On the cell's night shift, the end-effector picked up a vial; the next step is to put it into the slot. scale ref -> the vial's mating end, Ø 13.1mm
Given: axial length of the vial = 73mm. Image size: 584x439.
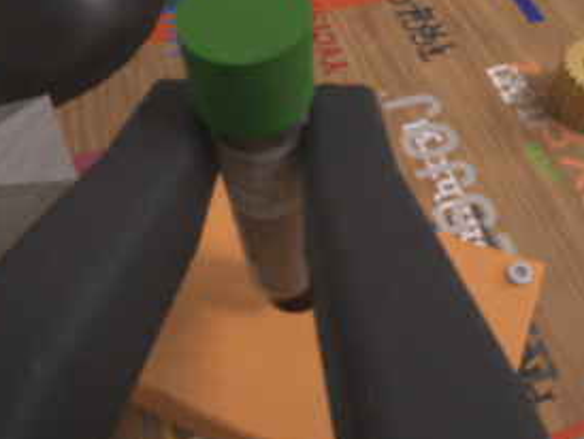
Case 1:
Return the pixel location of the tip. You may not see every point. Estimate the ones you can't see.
(281, 271)
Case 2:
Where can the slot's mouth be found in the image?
(294, 283)
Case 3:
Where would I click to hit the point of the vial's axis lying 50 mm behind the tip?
(258, 128)
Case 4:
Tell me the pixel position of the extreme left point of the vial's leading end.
(252, 273)
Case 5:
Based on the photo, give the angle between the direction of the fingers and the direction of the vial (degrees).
67°
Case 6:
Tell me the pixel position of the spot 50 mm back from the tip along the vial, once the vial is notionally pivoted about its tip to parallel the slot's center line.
(267, 115)
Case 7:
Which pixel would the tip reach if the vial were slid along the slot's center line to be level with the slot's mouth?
(283, 295)
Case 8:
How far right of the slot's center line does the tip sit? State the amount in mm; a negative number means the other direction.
-2.6
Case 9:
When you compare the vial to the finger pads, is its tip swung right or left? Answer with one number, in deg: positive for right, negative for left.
1
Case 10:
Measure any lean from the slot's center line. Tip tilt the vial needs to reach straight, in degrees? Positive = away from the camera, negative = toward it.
-3°
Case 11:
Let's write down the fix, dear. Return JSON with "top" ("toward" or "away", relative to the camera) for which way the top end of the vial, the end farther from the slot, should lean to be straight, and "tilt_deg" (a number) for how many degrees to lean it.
{"top": "away", "tilt_deg": 3}
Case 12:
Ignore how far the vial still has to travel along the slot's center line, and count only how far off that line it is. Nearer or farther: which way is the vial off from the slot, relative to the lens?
Nearer
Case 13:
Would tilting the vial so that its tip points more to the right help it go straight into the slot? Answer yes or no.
no
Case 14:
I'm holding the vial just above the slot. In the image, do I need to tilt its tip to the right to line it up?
No
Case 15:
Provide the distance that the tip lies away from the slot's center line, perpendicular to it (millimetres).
3.9 mm
